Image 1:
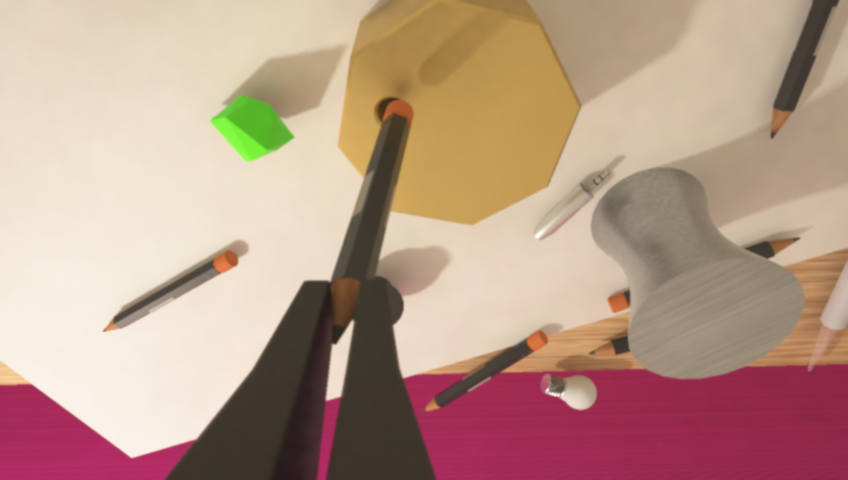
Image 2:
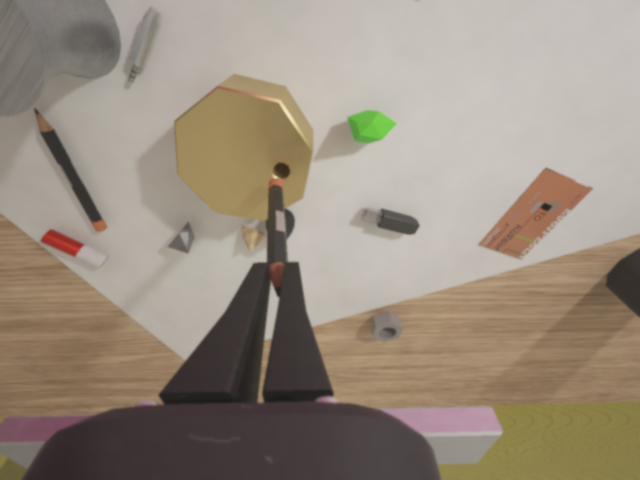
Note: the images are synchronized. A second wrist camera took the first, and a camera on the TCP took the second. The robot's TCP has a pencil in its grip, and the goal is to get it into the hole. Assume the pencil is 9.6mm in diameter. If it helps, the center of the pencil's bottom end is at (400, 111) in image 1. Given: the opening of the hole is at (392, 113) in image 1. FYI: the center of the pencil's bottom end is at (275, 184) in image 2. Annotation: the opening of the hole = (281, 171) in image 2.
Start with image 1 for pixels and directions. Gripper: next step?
Tilt the pencil's tail end 6° right and 4° to the near side, pivoting on its leading end. Shift the pencil 3 mm left and 5 mm to the far side. Then push it straight in.
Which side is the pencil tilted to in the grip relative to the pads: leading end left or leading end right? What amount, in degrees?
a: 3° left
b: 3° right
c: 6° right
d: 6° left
c
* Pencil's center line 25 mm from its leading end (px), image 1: (390, 148)
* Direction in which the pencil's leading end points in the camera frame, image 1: [0.10, -0.64, 0.77]
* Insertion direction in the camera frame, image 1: [-0.02, -0.60, 0.80]
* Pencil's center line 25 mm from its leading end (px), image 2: (276, 201)
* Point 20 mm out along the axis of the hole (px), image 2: (278, 185)
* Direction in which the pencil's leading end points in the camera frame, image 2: [-0.13, -0.55, 0.82]
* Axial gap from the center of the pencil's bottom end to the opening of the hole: 9 mm
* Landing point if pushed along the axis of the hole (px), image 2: (277, 178)
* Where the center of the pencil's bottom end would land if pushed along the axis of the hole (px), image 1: (400, 101)
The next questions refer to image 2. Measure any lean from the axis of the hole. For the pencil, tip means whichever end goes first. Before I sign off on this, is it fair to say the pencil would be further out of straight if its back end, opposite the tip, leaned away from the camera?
No
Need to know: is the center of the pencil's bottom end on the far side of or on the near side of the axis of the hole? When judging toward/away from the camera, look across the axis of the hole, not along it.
Far side
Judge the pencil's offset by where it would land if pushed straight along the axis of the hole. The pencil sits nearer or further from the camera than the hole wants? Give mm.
Further, 5 mm.
